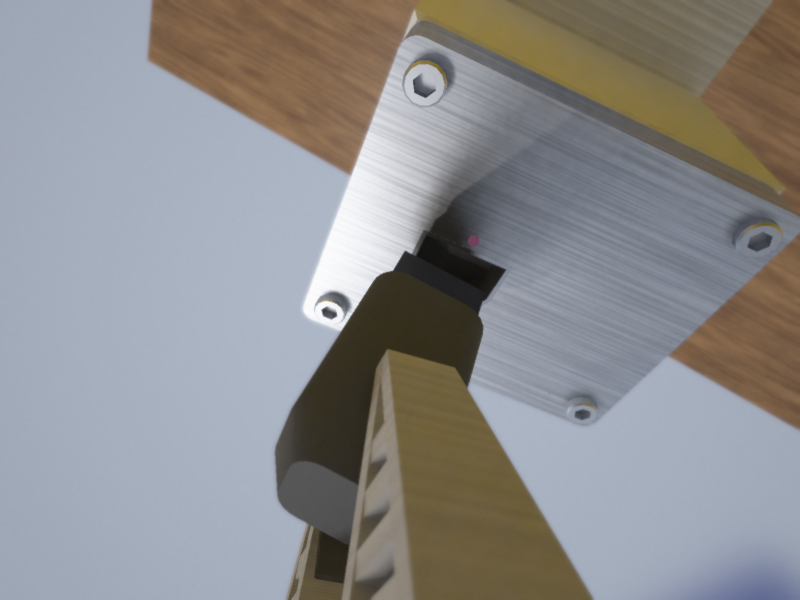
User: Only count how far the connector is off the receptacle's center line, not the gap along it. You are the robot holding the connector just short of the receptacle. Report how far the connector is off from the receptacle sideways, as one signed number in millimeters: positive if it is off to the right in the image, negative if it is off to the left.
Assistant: -3.3 mm
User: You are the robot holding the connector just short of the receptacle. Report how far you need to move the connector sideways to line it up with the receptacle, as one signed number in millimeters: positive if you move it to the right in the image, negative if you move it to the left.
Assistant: +3.3 mm
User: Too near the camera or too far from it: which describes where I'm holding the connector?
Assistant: Too near the camera.
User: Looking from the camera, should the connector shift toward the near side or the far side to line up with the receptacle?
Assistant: Far side
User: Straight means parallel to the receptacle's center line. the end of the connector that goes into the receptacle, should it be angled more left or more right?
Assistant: left
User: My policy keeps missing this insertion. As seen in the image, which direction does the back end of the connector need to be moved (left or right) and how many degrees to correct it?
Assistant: Right, 9 degrees
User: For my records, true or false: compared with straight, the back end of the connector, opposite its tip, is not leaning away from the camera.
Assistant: True
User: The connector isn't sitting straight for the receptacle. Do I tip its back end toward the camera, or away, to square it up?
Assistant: Away
